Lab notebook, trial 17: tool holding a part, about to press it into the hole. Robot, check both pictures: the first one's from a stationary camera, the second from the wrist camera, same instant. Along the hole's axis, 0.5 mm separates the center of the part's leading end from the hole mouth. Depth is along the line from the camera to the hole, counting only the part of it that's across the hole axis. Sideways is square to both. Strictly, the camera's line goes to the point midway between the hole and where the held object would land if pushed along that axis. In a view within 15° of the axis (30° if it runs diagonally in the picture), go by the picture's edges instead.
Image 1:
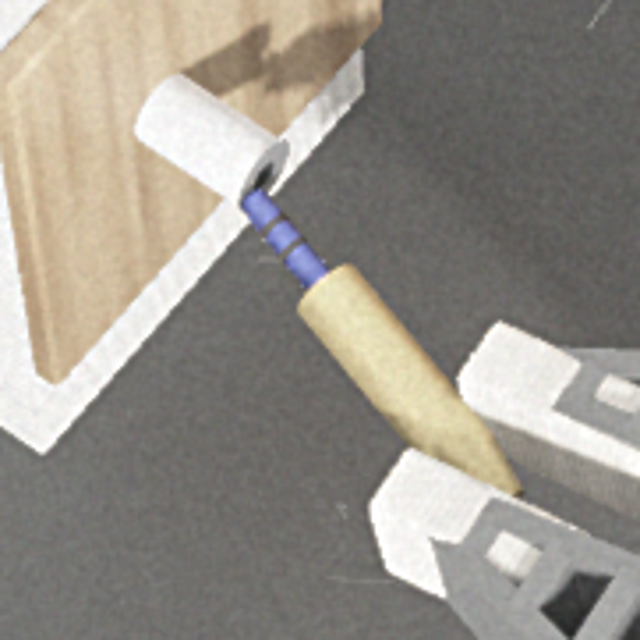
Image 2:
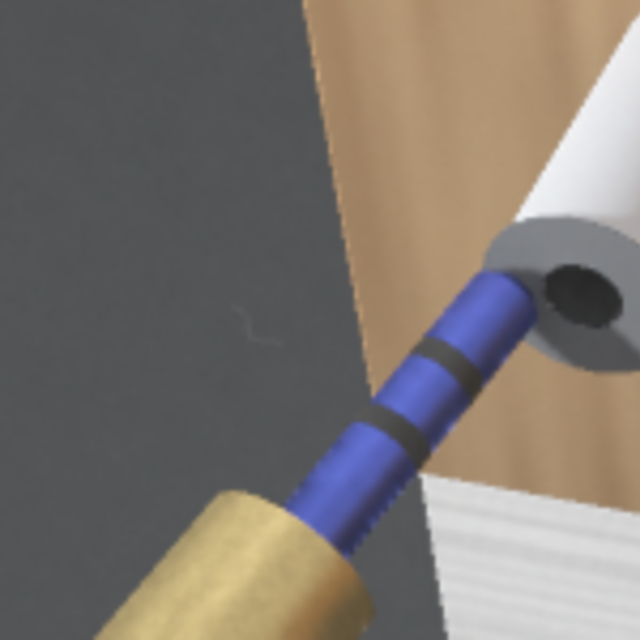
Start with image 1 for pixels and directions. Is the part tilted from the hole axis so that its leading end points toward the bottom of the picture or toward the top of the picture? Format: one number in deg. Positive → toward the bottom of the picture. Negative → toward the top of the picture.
-16
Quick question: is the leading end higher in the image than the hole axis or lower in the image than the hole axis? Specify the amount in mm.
lower, 2.8 mm
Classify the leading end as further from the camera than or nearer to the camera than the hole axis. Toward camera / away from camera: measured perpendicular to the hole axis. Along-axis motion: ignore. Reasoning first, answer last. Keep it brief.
Image 1: leading end at x=249, y=196, hole at x=263, y=175
Image 2: leading end at x=512, y=289, hole at x=583, y=295
Let g be the gap along the axis, d the offset away from image 1's camera, and s the offset downward in image 1
s ≈ 2.8 mm
In image 1 it looks 0.0 mm out along the axis: 0.94 g + 0.34 d = 0.0
In image 2 it looks -2.9 mm across the axis (right is positive): 0.74 d - 0.68 s = -2.9
Solving: g = 0.5 mm, d = -1.3 mm
So: nearer
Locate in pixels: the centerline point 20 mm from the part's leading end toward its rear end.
x=358, y=328
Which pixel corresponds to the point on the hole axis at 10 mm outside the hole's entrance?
x=333, y=222
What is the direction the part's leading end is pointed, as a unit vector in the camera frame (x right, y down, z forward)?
[-0.63, -0.70, 0.32]
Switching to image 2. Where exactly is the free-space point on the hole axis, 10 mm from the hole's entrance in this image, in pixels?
x=482, y=479
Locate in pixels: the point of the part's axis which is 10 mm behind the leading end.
x=360, y=477
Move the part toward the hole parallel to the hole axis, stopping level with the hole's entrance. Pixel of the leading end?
x=517, y=281
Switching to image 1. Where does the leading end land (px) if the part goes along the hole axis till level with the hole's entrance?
x=246, y=194
